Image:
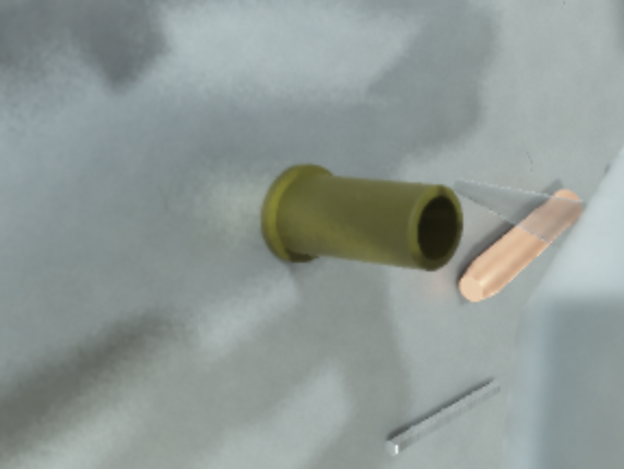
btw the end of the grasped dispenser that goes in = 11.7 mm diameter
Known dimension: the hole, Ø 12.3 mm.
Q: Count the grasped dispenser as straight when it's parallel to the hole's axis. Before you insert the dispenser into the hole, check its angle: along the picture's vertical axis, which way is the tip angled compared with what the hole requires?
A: Up
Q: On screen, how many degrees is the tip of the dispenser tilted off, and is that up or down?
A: 12.7°, up
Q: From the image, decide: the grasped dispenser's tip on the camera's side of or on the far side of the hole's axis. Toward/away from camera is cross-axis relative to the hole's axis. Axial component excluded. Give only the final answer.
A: Camera's side
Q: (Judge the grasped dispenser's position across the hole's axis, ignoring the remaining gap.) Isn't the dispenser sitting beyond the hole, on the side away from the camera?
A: No
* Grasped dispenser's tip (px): (457, 185)
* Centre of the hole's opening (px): (438, 227)
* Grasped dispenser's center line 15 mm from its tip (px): (524, 209)
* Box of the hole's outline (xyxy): [417, 195, 457, 260]
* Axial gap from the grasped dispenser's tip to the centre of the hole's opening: 4.6 mm
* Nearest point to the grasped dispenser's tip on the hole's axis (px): (457, 230)
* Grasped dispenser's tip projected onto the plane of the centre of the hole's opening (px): (437, 183)
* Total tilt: 13.9°
